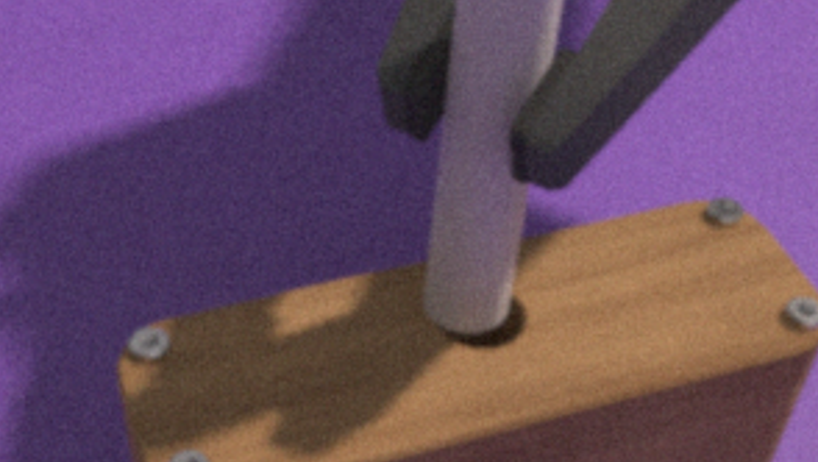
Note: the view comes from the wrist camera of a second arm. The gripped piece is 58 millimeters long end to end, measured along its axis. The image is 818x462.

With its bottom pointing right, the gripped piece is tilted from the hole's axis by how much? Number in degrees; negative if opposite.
-1
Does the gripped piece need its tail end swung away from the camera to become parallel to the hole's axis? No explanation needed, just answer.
no
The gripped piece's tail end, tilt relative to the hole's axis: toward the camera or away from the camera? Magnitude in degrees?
away, 2°
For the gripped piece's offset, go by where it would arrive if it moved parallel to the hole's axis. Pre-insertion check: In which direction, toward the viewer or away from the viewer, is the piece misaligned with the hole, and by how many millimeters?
Away from the viewer, 1.7 mm
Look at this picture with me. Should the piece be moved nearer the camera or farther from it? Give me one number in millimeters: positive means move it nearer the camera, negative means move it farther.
+1.7 mm
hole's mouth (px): (481, 315)
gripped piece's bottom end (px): (465, 302)
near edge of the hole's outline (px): (477, 347)
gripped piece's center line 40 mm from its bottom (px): (499, 68)
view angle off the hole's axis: 44°
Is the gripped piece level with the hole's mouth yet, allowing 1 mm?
yes
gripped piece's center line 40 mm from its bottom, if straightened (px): (493, 74)
